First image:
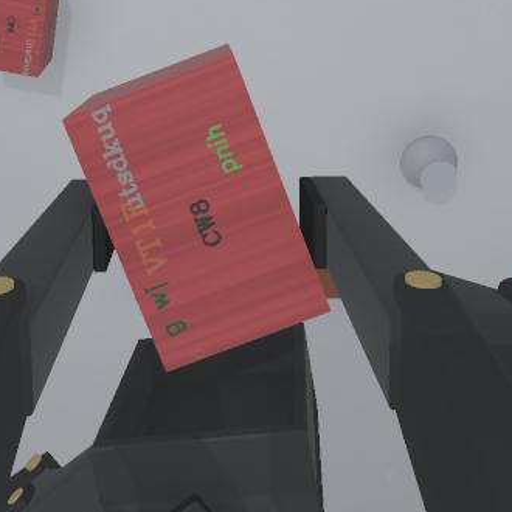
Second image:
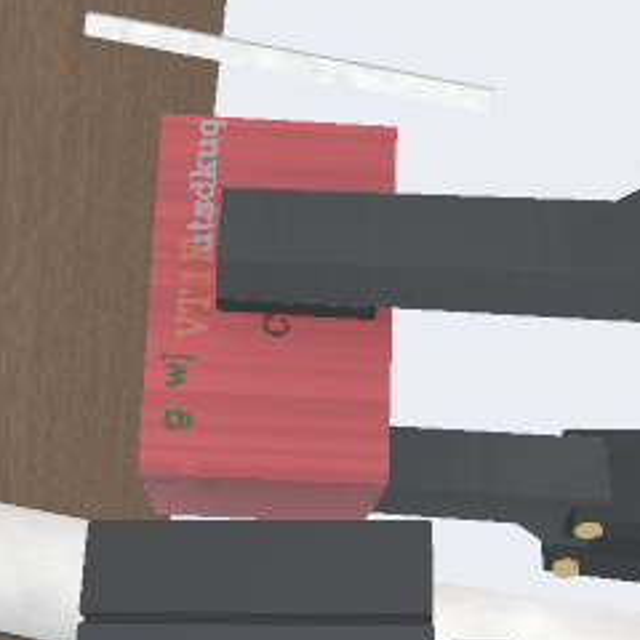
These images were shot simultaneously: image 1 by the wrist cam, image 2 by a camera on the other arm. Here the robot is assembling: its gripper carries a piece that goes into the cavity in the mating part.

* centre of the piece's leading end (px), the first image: (244, 303)
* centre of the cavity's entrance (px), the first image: (209, 377)
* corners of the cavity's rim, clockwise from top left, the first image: (145, 342), (293, 327), (294, 423), (105, 440)
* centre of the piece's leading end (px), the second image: (261, 501)
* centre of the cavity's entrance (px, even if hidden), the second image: (273, 572)
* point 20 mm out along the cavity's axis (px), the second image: (278, 438)
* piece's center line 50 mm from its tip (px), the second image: (276, 187)
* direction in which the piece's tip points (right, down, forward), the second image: [-0.04, 0.98, -0.20]
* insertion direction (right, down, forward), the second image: [-0.03, 0.92, -0.39]
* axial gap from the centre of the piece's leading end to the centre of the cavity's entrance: 14.2 mm
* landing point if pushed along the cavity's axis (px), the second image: (257, 593)
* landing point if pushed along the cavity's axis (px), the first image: (254, 365)
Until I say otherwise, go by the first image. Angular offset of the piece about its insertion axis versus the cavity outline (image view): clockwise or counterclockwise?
counterclockwise
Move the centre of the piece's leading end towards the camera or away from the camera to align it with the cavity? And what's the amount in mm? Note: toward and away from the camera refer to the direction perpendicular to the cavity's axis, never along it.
towards, 1.4 mm
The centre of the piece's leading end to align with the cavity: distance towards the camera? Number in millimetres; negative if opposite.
1.4
